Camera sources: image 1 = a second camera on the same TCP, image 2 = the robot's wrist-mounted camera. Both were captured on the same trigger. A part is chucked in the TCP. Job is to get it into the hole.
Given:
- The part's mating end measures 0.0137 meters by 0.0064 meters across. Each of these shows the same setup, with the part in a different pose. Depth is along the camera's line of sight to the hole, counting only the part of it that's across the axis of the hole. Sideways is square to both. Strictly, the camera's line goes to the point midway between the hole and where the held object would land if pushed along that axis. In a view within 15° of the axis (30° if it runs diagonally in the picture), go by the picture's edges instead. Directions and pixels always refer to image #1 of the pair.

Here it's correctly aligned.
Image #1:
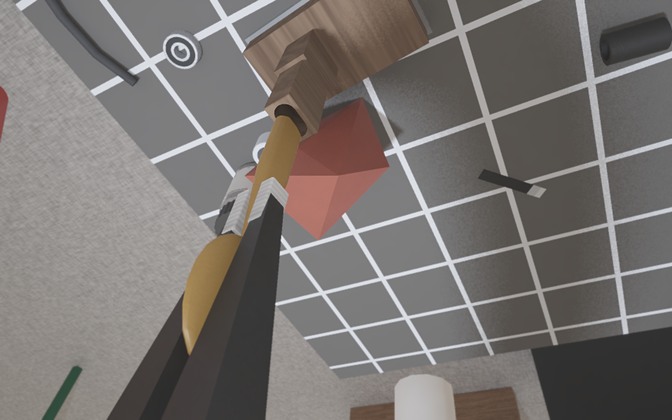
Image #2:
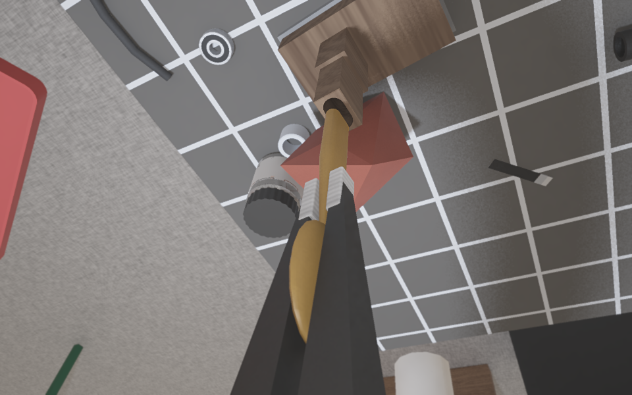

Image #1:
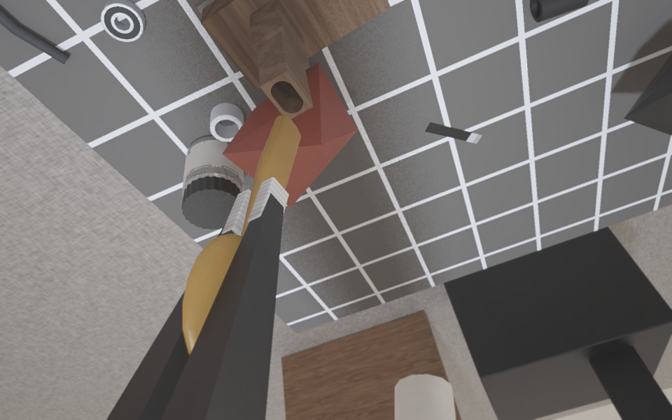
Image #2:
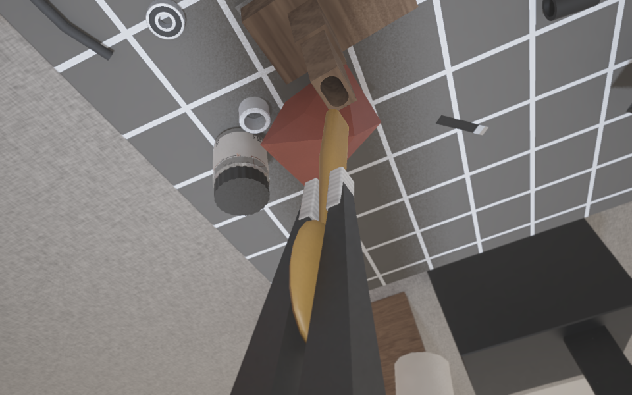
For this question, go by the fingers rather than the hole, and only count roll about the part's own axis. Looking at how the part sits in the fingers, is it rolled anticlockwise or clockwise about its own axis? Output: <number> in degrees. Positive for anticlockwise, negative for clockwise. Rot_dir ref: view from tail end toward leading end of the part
0.0
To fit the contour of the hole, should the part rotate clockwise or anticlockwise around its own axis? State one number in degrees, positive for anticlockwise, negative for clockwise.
-3.7
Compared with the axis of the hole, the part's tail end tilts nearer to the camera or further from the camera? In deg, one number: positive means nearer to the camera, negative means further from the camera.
7.1
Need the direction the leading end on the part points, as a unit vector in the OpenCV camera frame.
[0.10, -0.64, 0.76]

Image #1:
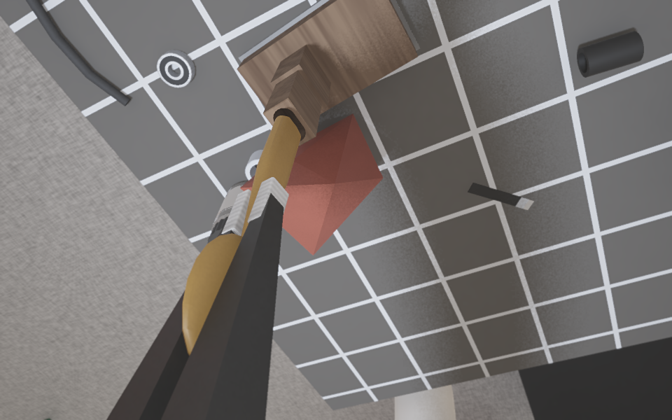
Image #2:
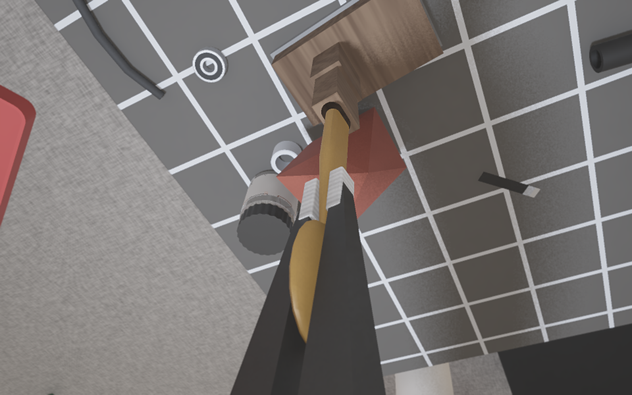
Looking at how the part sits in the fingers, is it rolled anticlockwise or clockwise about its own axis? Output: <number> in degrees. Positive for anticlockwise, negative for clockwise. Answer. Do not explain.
0.0
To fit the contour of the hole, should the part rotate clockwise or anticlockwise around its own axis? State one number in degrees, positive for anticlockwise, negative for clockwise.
0.0
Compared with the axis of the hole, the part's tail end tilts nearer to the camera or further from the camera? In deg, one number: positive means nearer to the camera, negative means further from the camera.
-5.6
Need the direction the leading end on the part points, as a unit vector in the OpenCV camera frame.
[0.10, -0.64, 0.76]
